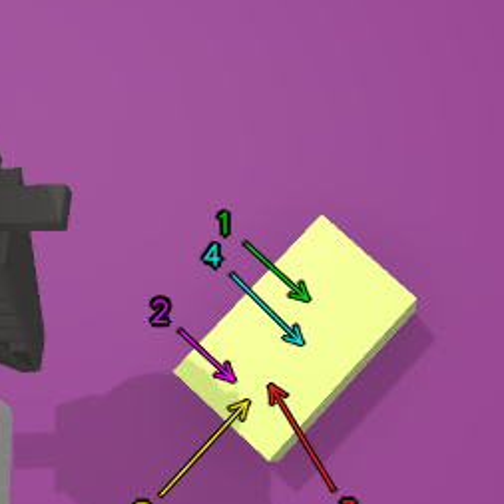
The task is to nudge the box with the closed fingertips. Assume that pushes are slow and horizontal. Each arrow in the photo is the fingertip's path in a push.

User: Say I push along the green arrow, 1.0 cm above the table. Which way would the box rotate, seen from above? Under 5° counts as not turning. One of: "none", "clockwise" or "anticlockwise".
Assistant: clockwise
